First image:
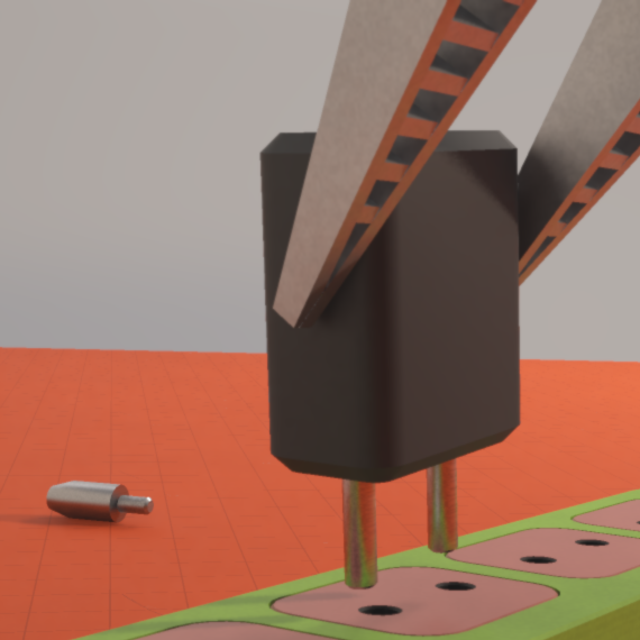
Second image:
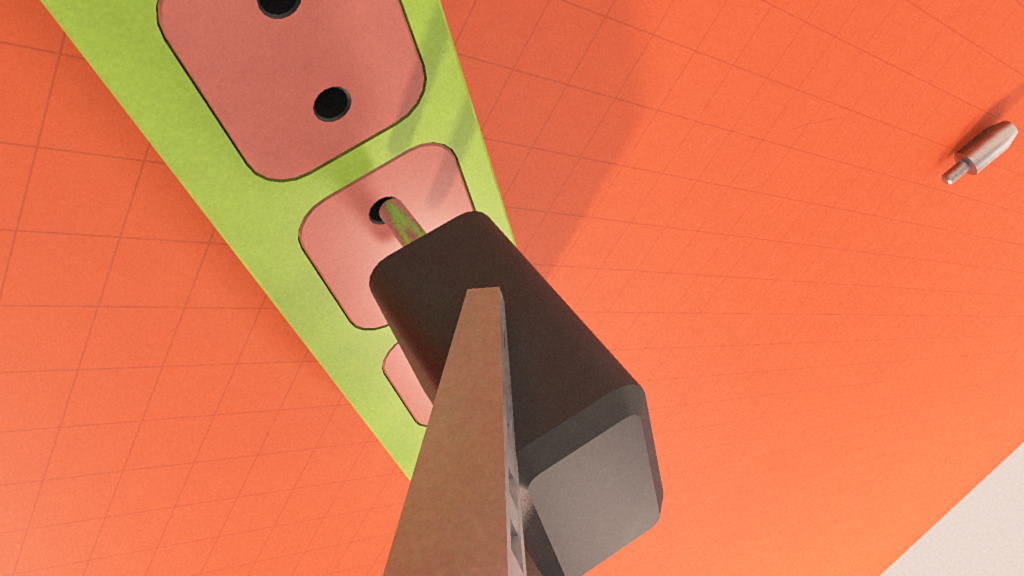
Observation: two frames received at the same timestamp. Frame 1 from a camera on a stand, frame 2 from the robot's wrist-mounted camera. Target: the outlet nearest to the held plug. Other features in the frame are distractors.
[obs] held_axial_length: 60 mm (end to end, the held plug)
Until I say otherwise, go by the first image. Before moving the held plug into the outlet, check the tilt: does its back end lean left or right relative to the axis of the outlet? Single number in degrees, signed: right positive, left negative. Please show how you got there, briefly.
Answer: Tip at x=403, y=567
30 mm back along its center line: x=398, y=352
If it were straight, that would be at x=412, y=350
The difference has a component of 13.0 px left
At about 7.37 px/mm, that's 13.0 / 7.37 = 1.8 mm
Its back end leans asin(1.8 / 30) = 3° that way, so its tip points right
Answer: -3

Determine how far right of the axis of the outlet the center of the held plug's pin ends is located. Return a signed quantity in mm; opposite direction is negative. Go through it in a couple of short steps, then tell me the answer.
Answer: Tip at x=403, y=567, outlet at x=419, y=597
Gap along the axis ≈ 5.0 mm
Pushed straight in, it lands at x=402, y=602
Its miss has a component of 16.9 px left
Scale that way ≈ 7.21 px/mm
Offset = 16.9 / 7.21 = 2.3 mm
Answer: -2.3

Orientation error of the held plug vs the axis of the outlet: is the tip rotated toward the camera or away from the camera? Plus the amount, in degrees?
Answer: away, 5°

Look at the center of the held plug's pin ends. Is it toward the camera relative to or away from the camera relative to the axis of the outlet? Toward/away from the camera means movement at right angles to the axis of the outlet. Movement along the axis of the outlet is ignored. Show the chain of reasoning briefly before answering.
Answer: The first image: tip at x=403, y=567, outlet at x=419, y=597
The second image: tip at x=408, y=247, outlet at x=401, y=243
Let g be the gap along the axis, d the offset away from the first image's camera, and s the offset to the right in the first image
s ≈ -2.3 mm
In the first image it looks 4.1 mm out along the axis: 0.97 g + 0.22 d = 4.1
In the second image it looks 0.6 mm across the axis (right is positive): 0.46 d - 0.89 s = 0.6
Solving: g = 4.9 mm, d = -3.1 mm
Answer: toward

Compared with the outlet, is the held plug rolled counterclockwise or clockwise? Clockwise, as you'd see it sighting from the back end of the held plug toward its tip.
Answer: clockwise
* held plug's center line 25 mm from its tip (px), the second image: x=474, y=336
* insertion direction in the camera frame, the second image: [-0.51, -0.65, 0.56]
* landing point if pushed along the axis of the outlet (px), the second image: x=395, y=229
